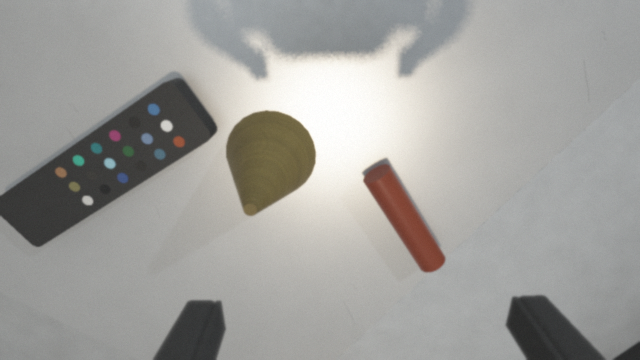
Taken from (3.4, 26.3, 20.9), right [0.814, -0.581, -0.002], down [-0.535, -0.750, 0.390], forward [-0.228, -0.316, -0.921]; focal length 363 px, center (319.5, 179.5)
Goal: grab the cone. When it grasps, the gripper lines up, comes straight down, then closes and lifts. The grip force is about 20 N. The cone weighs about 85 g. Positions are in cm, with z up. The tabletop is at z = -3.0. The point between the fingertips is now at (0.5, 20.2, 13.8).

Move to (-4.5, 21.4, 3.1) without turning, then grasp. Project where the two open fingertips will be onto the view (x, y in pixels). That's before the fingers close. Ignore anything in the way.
(188, 198) and (319, 196)

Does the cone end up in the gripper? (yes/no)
yes
